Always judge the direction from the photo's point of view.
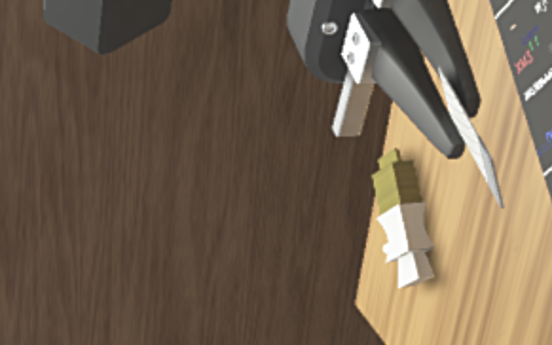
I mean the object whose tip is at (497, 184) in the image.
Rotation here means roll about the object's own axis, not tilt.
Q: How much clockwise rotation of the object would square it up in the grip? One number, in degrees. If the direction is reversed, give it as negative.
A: +27
